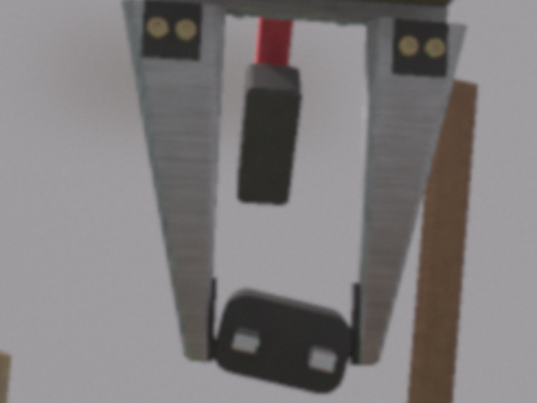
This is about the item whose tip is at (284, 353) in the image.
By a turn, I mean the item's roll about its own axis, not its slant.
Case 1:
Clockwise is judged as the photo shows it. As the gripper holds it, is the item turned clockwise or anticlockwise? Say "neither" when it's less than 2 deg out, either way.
Clockwise
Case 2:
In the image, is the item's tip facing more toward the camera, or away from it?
Toward
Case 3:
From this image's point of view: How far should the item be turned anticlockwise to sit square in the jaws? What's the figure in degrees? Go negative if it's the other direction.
12
